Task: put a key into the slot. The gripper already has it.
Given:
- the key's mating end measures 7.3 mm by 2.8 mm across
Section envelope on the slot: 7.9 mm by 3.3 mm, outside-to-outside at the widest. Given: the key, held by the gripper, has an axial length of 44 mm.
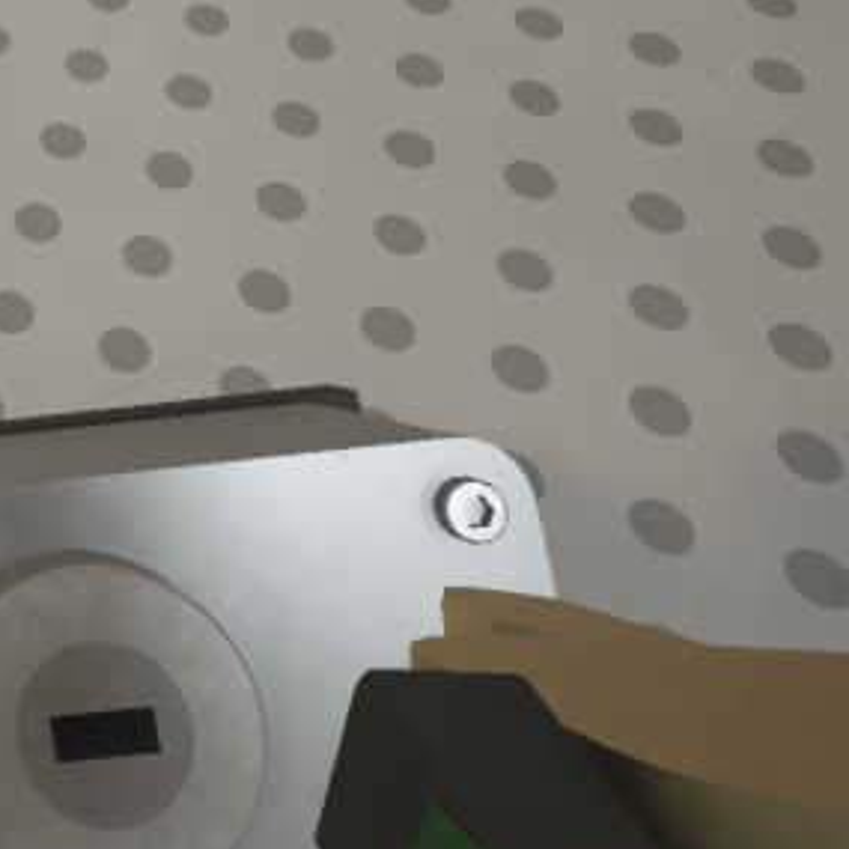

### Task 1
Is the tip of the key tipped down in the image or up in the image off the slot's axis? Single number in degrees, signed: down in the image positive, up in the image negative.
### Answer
+4
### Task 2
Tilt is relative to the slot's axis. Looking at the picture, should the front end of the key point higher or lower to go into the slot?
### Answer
higher
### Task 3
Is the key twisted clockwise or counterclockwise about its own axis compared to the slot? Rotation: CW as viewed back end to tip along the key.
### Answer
Clockwise
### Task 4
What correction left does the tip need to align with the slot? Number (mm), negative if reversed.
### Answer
+14
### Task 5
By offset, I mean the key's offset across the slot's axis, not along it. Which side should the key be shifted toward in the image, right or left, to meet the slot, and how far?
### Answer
Left, 14 mm
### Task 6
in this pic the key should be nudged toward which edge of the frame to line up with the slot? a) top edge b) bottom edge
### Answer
b
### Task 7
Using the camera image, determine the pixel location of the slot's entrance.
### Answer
(104,734)
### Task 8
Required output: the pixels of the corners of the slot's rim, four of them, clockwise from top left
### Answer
(49,716), (153,705), (161,752), (56,763)
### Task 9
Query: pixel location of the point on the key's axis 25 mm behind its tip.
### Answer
(781,730)
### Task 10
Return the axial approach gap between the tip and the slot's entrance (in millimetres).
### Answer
25 mm
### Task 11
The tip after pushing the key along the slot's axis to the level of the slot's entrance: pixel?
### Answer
(283,528)
